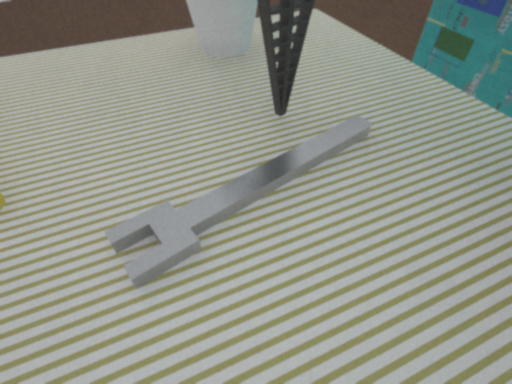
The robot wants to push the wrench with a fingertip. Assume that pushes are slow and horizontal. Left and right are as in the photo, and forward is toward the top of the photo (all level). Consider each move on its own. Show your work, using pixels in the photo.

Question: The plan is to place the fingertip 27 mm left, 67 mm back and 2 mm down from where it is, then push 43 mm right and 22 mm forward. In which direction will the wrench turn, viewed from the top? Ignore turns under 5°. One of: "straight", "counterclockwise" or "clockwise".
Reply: Center of mass: (255, 184)
Path: (249, 165) to (303, 146)
Looking along the push, its line passes 21 mm left of the center of mass.
The fingertip meets that side 79° from head-on, so it slides along it, and the force ends up near the center of mass.
Answer: straight

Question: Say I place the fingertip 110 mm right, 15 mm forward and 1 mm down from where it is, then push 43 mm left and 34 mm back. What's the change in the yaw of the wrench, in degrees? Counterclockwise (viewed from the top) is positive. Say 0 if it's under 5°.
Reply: Center of mass: (255, 184)
Path: (398, 105) to (360, 126)
The line of the push goes through the center of mass.
That leaves almost no lever to turn it.
Answer: 0

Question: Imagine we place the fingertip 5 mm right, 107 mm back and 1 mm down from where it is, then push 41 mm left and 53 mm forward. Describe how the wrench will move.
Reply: Center of mass: (255, 184)
Path: (296, 203) to (237, 152)
Looking along the push, its line passes 10 mm right of the center of mass.
Pushing on the right turns it counterclockwise.
Answer: It slides, and turns counterclockwise by about 25° (seen from above).
